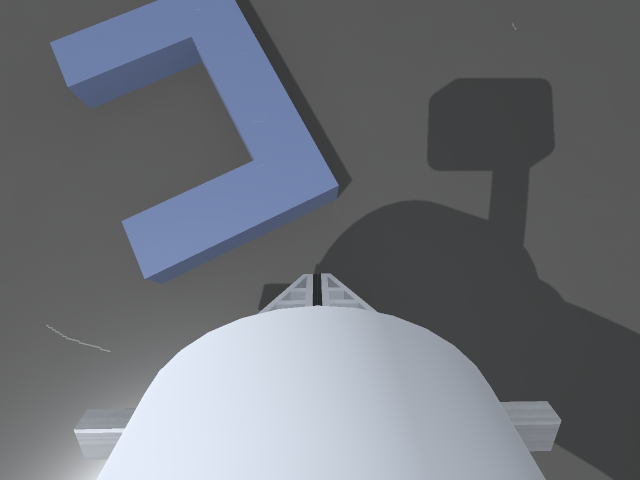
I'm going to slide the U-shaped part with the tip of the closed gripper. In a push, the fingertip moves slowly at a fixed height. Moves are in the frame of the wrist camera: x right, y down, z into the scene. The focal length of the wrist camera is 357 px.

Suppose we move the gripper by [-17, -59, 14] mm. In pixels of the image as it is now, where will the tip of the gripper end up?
[279, 139]

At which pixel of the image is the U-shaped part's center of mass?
[210, 113]

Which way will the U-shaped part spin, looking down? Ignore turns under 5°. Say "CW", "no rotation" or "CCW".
CCW
